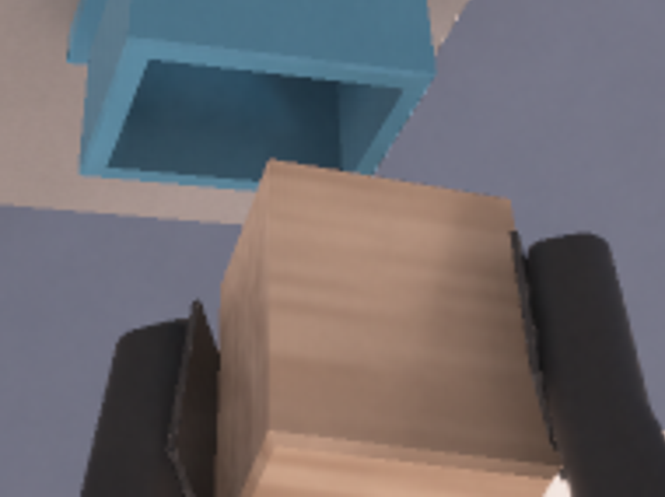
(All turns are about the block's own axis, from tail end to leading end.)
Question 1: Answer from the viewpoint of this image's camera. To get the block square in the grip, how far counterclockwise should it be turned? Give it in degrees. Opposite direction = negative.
+32
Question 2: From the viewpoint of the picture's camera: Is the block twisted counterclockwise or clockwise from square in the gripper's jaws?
clockwise
